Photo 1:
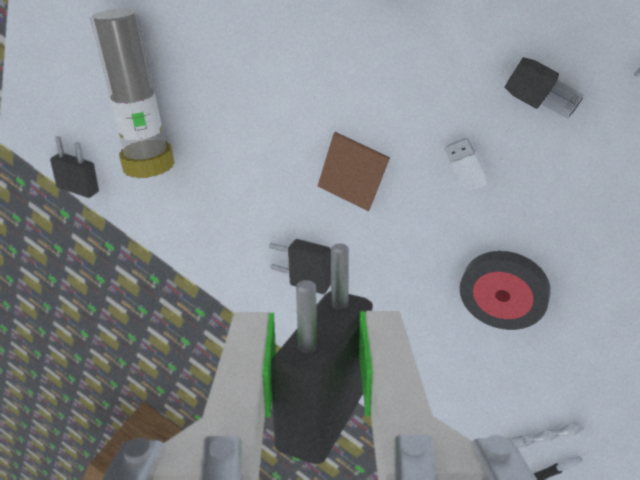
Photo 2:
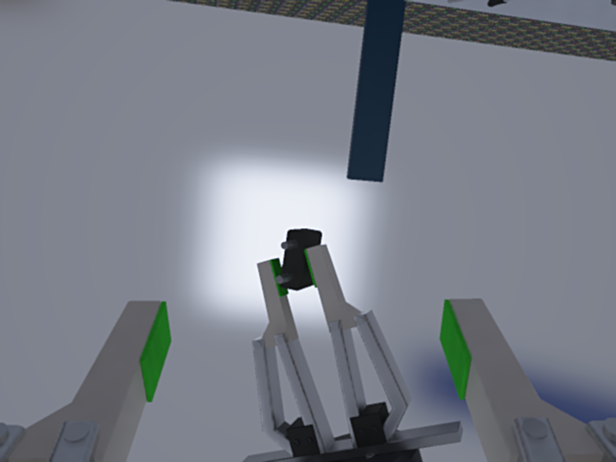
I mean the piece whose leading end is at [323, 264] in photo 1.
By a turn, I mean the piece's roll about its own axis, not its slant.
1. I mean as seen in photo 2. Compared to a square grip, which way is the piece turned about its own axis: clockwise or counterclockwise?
clockwise
